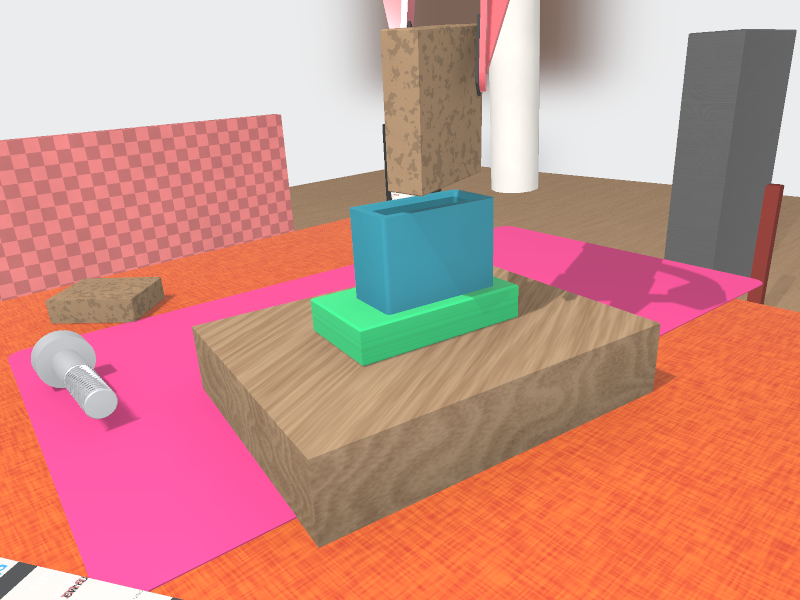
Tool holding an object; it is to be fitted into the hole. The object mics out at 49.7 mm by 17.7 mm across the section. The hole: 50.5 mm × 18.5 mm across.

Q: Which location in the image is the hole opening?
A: [422, 202]
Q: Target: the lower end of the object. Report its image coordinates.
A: [436, 181]
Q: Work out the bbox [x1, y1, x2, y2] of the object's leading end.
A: [390, 168, 479, 196]
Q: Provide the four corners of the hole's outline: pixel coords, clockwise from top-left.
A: [366, 207], [453, 192], [476, 197], [387, 214]
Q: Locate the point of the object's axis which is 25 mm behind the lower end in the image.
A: [435, 124]
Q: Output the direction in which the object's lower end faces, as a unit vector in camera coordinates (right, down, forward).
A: [0.04, 0.90, 0.43]
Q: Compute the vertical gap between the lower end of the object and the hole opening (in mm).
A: 10.9
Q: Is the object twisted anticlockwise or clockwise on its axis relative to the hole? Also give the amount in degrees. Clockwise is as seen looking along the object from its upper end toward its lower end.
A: 21° anticlockwise
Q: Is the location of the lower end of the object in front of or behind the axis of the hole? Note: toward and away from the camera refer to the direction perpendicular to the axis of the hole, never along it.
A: In front
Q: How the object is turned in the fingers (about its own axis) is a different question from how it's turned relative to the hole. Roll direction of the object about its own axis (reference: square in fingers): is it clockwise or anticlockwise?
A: Clockwise
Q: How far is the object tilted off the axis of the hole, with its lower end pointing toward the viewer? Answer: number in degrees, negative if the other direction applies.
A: -4
